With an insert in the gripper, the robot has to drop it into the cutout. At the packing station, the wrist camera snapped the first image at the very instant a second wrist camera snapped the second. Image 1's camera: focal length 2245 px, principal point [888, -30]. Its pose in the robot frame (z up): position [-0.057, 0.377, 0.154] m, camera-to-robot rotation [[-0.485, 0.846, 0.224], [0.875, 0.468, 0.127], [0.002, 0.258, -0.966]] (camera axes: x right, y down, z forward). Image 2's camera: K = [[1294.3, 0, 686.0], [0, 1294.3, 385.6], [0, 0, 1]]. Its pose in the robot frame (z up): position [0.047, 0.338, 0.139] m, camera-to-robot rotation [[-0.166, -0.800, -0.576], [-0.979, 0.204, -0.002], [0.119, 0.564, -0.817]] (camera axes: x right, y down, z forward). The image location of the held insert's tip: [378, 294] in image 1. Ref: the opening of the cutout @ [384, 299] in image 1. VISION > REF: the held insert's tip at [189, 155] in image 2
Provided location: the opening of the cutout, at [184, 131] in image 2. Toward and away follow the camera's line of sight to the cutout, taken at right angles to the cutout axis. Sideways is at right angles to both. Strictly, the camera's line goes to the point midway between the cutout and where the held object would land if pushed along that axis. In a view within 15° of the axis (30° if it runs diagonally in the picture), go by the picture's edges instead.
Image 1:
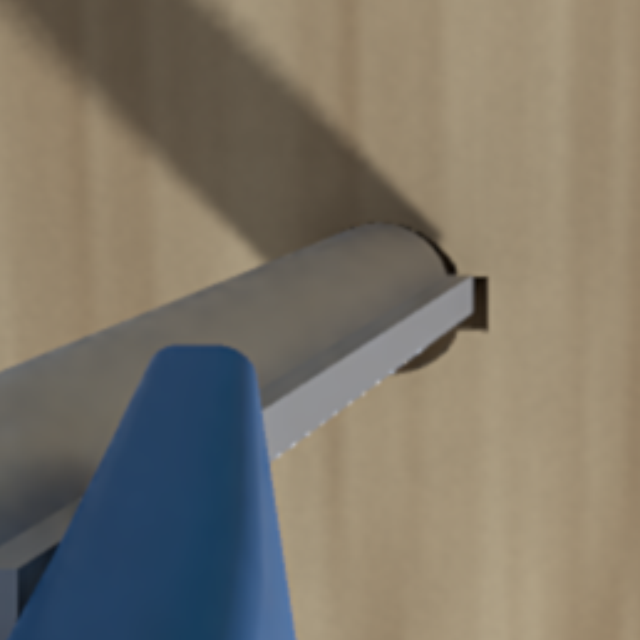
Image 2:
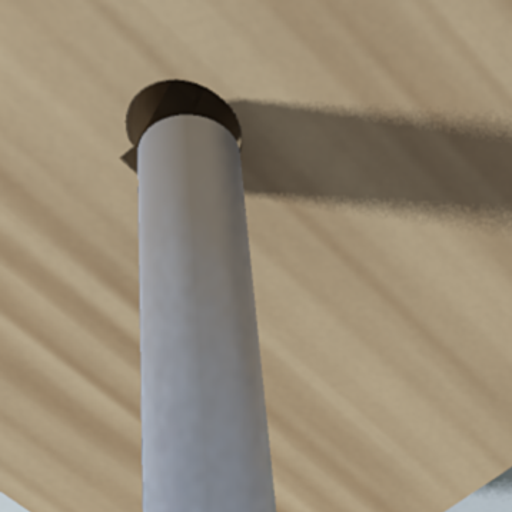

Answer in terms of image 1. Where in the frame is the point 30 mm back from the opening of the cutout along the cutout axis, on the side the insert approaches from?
[251, 547]
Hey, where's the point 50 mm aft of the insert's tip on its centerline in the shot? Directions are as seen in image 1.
[85, 458]
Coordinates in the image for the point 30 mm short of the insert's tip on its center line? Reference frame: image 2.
[204, 396]
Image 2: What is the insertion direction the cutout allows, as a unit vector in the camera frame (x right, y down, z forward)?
[-0.12, -0.56, 0.82]
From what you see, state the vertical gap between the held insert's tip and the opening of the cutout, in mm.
2.4 mm
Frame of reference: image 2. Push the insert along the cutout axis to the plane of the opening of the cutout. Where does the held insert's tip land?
[195, 144]
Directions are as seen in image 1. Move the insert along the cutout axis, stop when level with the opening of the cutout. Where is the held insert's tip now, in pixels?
[387, 278]
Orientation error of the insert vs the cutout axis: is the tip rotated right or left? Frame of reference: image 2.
left
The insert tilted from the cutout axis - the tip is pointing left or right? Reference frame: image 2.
left
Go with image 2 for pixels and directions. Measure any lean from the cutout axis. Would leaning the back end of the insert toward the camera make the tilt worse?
No
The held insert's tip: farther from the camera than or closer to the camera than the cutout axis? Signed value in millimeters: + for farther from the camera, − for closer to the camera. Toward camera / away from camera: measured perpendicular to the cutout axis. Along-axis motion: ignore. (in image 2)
0.6
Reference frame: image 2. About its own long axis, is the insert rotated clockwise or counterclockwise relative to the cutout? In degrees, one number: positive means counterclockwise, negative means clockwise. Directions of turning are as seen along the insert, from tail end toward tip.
3
